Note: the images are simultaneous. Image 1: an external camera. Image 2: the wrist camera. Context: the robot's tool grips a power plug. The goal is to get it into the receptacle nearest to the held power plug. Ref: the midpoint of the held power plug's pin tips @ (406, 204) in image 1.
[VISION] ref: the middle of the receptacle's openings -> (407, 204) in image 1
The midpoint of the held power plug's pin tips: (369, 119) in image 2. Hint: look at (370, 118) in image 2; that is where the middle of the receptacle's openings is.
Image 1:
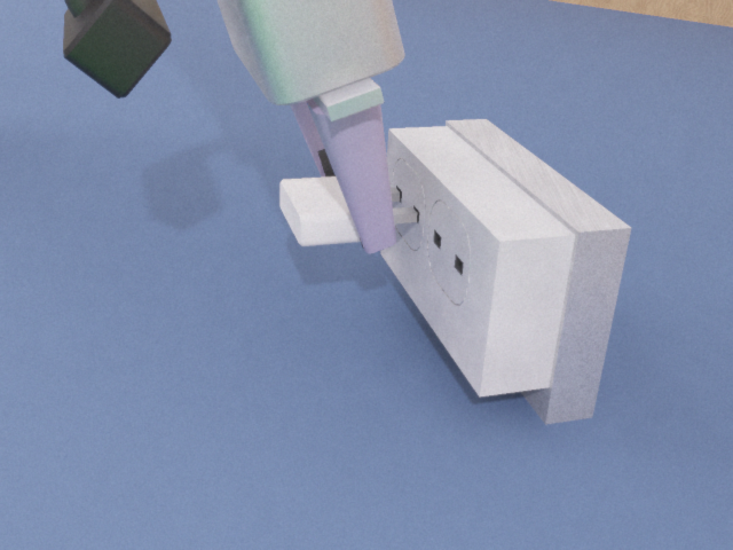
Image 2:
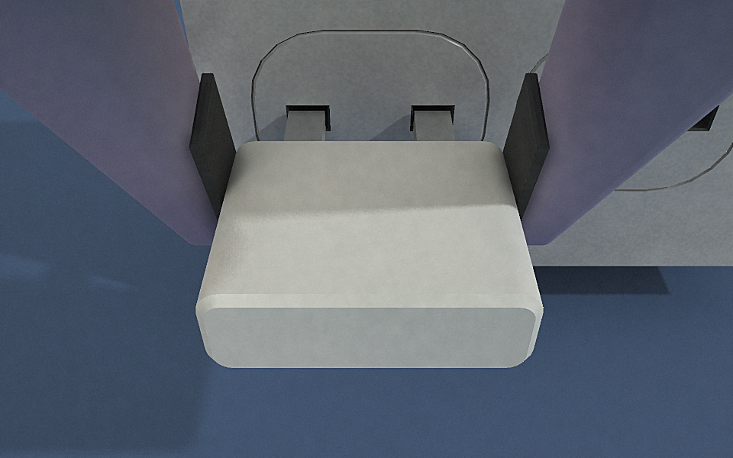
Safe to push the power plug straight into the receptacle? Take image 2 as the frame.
Yes. It's lined up and straight, so slide it straight in.
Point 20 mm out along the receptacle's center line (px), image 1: (360, 207)
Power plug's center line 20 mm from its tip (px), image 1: (360, 207)
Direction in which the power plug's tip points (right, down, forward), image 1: [0.96, -0.09, 0.27]
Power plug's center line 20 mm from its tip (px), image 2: (369, 188)
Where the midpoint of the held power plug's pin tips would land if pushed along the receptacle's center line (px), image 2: (369, 118)
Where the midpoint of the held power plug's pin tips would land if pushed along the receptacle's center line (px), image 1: (407, 204)
